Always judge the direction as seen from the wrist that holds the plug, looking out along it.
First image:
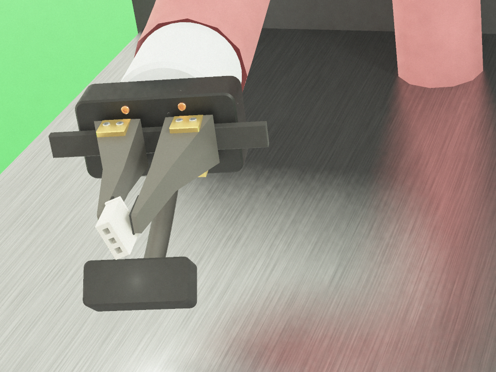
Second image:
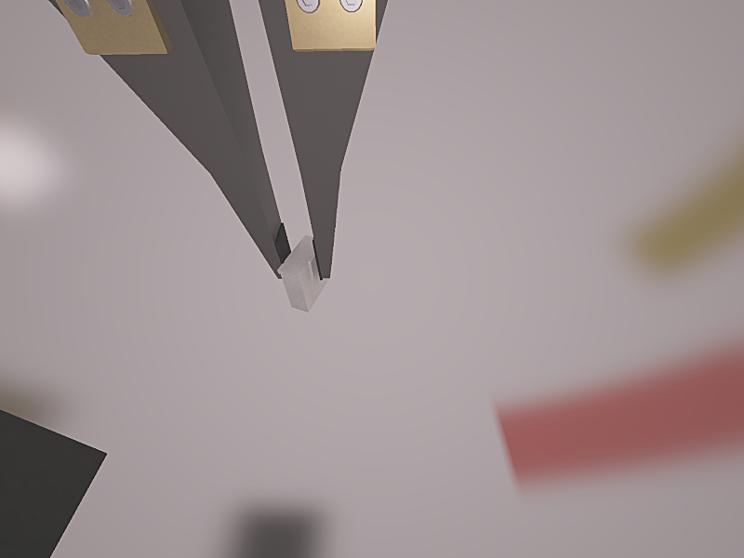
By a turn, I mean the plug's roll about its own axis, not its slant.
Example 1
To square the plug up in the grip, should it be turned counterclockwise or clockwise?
counterclockwise
